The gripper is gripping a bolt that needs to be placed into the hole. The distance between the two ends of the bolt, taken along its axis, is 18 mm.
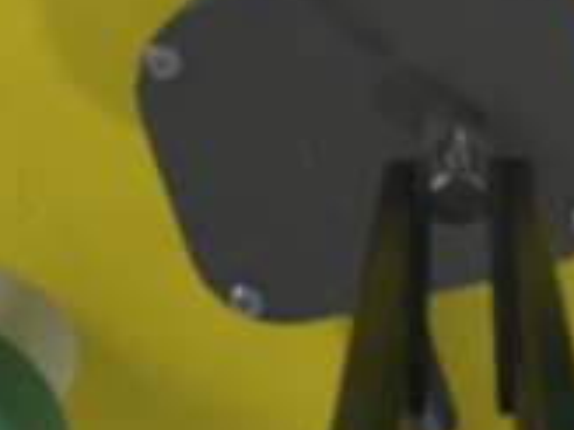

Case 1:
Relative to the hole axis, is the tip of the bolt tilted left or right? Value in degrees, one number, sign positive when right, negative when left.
0
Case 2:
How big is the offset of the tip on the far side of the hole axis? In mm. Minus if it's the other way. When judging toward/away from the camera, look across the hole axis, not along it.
-2.8
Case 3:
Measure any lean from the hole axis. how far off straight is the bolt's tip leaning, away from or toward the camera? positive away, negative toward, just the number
+3°
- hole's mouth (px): (457, 153)
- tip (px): (460, 141)
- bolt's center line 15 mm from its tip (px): (458, 191)
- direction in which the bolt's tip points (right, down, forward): [0.00, -0.21, 0.98]
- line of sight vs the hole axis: 22 degrees
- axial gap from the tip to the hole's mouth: 3.7 mm
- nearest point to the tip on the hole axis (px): (457, 166)
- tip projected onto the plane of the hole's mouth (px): (460, 129)
